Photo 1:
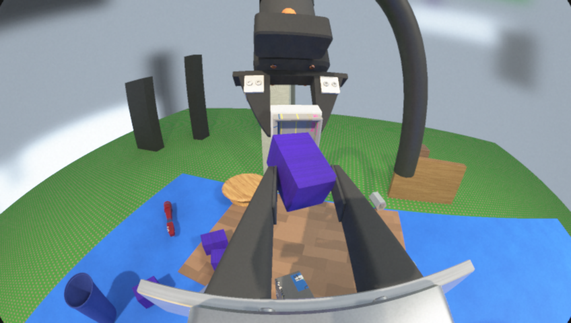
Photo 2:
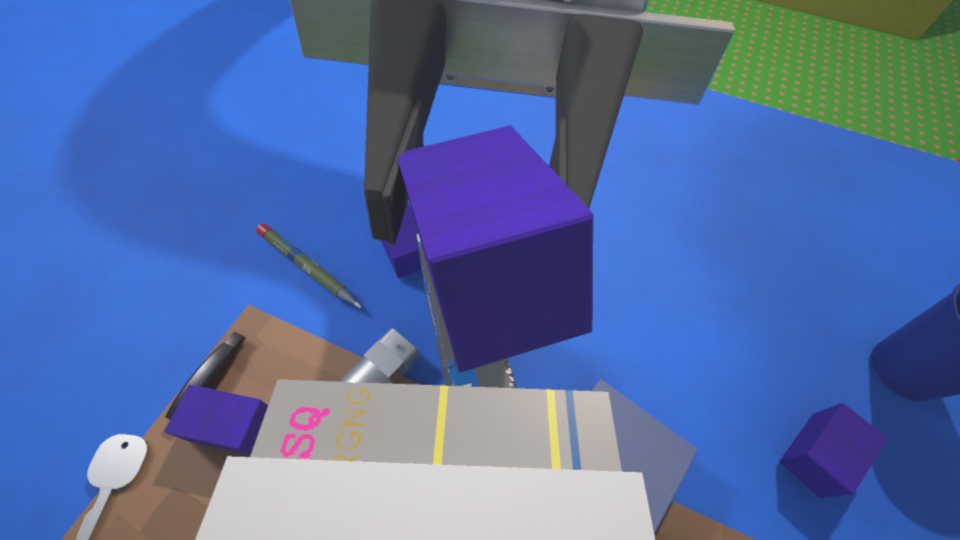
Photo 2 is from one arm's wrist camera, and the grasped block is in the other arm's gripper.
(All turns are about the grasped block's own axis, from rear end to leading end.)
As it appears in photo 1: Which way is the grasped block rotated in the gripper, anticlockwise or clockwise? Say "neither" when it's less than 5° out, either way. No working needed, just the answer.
clockwise

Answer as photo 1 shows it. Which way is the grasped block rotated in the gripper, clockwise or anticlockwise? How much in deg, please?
14° clockwise

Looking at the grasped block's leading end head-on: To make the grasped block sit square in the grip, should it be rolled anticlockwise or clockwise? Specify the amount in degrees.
14° clockwise

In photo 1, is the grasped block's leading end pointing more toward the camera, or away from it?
away
